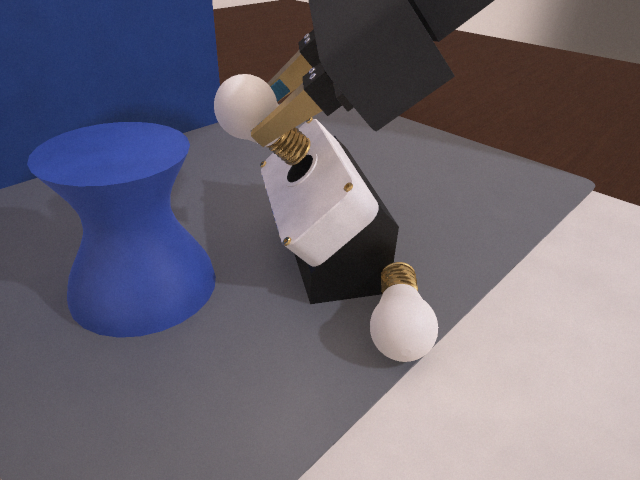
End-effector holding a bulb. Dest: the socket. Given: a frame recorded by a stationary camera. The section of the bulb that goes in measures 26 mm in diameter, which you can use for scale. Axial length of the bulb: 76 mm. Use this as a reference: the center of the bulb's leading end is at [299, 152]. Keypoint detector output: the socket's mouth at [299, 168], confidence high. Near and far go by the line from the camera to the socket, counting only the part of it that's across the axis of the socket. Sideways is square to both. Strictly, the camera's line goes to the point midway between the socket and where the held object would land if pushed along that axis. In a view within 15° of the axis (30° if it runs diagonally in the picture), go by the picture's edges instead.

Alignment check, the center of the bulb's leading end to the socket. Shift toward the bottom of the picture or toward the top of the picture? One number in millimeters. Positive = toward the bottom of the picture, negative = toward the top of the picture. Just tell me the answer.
8.6

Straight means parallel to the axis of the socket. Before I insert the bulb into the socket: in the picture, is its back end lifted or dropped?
Dropped
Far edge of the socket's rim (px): [294, 163]
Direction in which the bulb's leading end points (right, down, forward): [0.66, 0.47, 0.58]
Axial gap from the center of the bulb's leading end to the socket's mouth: 10.0 mm
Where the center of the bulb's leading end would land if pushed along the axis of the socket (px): [307, 160]
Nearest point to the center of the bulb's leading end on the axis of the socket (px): [291, 160]
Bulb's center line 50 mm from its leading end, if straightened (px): [252, 107]
